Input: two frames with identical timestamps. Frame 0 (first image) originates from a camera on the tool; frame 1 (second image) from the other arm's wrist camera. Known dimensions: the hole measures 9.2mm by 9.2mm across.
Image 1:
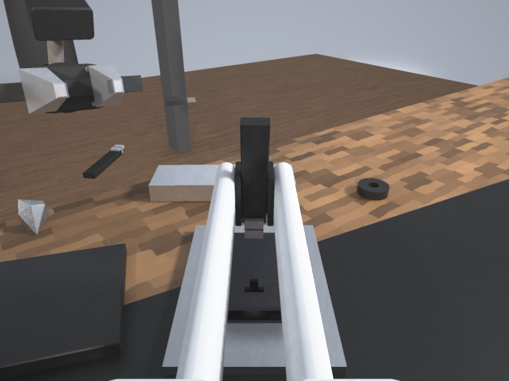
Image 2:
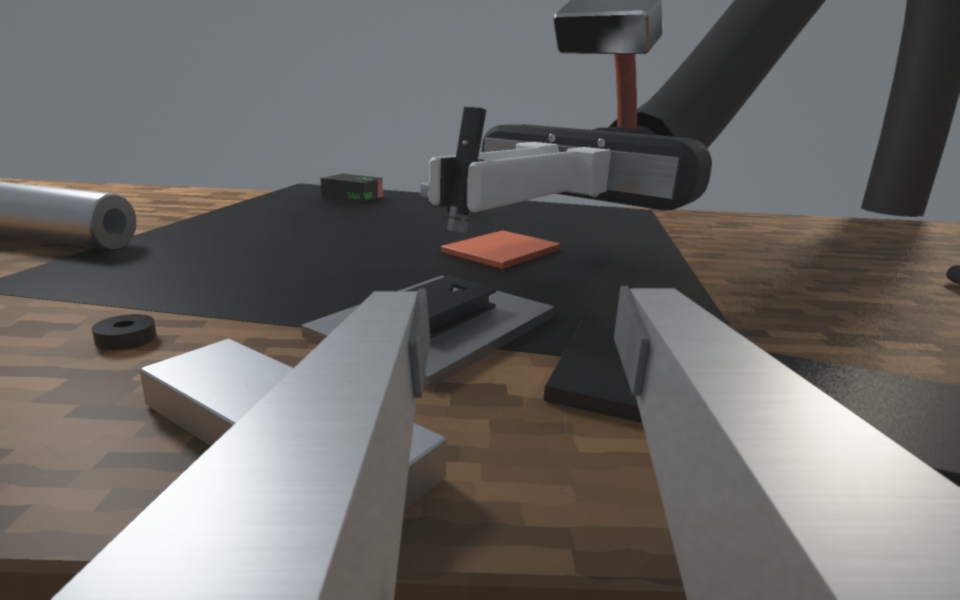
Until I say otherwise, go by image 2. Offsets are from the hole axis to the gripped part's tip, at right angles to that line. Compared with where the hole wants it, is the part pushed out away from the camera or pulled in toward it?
Pulled in
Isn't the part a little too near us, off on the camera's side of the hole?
Yes
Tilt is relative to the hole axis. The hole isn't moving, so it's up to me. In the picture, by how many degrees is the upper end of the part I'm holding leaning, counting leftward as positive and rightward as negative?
-8°
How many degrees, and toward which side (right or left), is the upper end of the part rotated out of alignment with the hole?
8° to the right
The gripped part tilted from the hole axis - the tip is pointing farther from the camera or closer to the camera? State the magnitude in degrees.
closer, 11°
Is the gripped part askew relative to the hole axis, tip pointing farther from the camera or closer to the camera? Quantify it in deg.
closer, 11°
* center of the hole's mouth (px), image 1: [254, 285]
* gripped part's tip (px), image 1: [254, 231]
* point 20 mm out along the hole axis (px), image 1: [254, 252]
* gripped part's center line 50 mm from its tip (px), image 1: [255, 138]
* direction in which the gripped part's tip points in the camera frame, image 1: [-0.01, 0.73, 0.68]
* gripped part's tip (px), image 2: [454, 230]
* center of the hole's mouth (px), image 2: [455, 288]
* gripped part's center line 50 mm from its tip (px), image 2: [472, 124]
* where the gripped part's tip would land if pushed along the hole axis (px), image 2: [452, 289]
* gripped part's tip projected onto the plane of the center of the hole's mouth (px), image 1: [254, 281]
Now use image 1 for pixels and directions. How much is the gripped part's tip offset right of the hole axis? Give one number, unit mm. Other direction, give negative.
0.1
